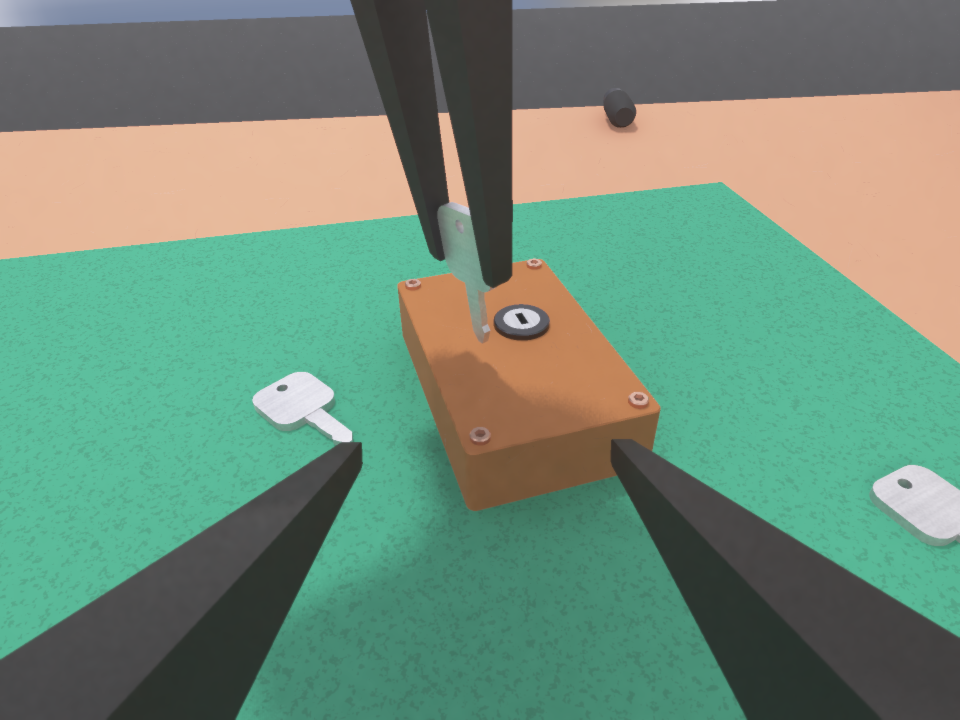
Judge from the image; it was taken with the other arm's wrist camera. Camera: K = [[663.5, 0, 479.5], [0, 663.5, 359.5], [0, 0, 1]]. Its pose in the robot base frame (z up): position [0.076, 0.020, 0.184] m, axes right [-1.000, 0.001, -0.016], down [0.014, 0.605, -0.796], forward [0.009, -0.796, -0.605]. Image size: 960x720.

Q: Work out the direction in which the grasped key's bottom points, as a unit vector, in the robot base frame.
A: [-0.12, 0.06, -0.99]

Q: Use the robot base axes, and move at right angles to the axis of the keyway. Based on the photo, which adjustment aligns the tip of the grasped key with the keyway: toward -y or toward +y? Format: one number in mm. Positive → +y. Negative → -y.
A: -21

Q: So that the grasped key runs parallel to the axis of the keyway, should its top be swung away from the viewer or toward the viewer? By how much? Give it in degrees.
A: Toward, 3.0°

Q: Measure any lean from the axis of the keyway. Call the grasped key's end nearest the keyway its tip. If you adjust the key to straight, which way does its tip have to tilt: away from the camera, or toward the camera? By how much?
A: Away from the camera, 3.0 degrees

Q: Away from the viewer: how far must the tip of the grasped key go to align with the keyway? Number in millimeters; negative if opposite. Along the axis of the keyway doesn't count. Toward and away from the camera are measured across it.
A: +22

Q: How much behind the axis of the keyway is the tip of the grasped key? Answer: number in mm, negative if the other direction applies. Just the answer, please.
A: -22

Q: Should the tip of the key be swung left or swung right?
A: It should be swung left.

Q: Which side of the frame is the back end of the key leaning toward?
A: Left

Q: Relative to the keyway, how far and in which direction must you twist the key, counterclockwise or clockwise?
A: Twist it 19.2° clockwise.

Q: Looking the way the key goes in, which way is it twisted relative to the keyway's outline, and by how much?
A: Counterclockwise, 19.2°

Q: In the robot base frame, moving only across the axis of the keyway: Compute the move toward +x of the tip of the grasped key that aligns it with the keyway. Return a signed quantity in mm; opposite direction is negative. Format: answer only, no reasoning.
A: -13

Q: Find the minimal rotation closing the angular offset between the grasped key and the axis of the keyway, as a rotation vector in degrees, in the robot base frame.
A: [-3, -7, 0]

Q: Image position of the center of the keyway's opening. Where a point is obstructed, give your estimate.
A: [521, 318]

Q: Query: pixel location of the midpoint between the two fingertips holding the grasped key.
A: [469, 269]

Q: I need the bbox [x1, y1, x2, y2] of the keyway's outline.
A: [514, 312, 528, 324]

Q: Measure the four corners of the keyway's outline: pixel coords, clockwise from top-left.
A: [514, 314], [521, 312], [528, 323], [521, 324]

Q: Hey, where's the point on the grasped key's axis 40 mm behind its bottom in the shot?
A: [463, 220]

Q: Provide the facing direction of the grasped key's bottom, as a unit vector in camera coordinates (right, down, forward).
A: [0.14, 0.82, 0.55]

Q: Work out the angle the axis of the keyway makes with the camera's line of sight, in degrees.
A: 56.3°

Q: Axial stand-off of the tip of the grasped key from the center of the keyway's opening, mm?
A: 6 mm

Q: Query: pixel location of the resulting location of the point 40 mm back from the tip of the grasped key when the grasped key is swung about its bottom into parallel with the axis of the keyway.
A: [481, 223]

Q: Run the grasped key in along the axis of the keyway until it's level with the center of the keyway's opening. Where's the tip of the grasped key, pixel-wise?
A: [483, 356]
